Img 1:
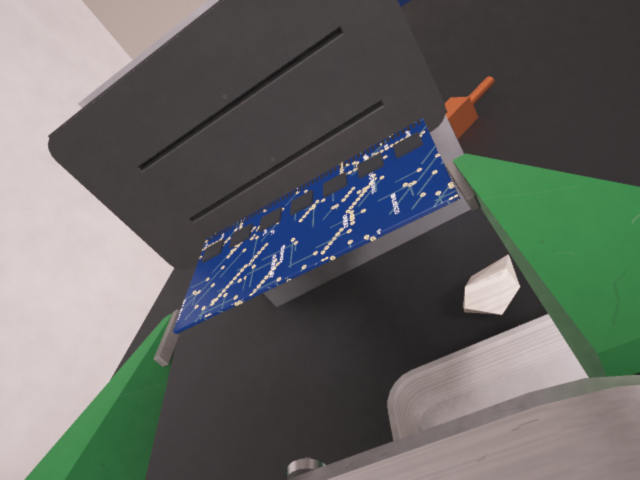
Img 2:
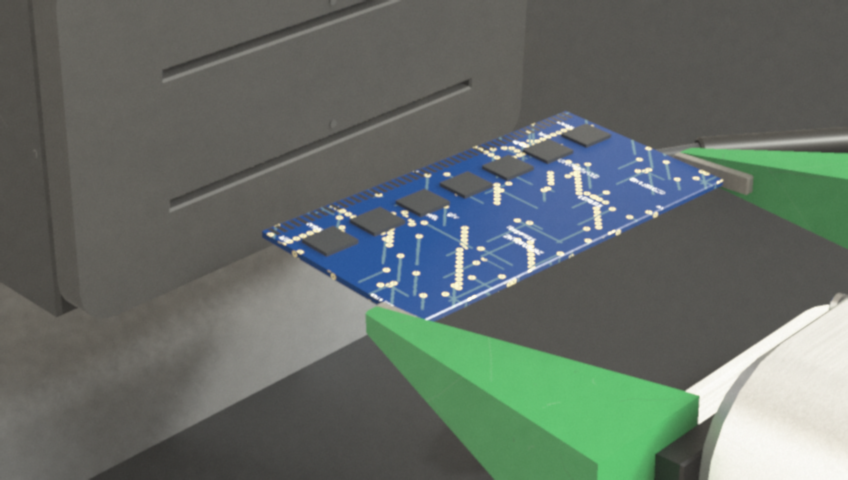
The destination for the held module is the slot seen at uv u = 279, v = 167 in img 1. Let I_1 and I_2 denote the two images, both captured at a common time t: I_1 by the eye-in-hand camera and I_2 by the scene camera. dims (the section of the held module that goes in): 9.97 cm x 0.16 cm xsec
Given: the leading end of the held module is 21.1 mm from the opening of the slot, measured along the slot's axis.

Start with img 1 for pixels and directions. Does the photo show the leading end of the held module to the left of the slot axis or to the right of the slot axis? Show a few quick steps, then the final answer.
Leading end at (305, 185), slot at (279, 167)
Gap along the axis ≈ 21.1 mm
Pushed straight in, it lands at (304, 161)
Its miss has a component of 25.3 px to the right
Scale that way ≈ 2.33 px/mm
Offset = 25.3 / 2.33 = 10.9 mm
So: Right

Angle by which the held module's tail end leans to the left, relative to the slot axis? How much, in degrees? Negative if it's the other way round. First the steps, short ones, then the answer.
Leading end at (305, 185)
50 mm back along its center line: (298, 270)
If it were straight, that would be at (306, 266)
The difference has a component of 7.9 px to the left
At about 3.38 px/mm, that's 7.9 / 3.38 = 2.3 mm
Its tail end leans asin(2.3 / 50) = 3° that way, so its leading end points to the right
So: 3

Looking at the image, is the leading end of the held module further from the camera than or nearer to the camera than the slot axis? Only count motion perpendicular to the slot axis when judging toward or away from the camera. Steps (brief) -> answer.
Img 1: leading end at (305, 185), slot at (279, 167)
Img 2: leading end at (424, 169), slot at (332, 139)
Let g be the gap along the axis, d the offset away from img 1's camera, and s the offset to the right in img 1
s ≈ 10.9 mm
In img 1 it looks 6.0 mm out along the axis: 0.44 g + 0.9 d - 0.06 s = 6.0
In img 2 it looks 23.1 mm out along the axis: 0.76 g - 0.02 d + 0.65 s = 23.1
Solving: g = 21.0 mm, d = -2.9 mm
So: Nearer

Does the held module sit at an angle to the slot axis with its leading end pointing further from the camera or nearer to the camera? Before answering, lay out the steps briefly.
Leading end at (305, 185)
50 mm back along its center line: (298, 270)
If it were straight, that would be at (306, 266)
The difference has a component of 4.9 px further from the camera
At about 2.63 px/mm, that's 4.9 / 2.63 = 1.9 mm
Its tail end leans asin(1.9 / 50) = 2° that way, so its leading end points nearer to the camera
So: Nearer
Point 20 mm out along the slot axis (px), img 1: (277, 189)
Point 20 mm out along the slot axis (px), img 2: (390, 166)
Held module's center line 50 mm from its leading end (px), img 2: (577, 246)
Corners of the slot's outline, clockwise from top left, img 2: (178, 198), (464, 82), (464, 89), (179, 206)
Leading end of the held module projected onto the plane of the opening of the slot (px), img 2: (362, 142)
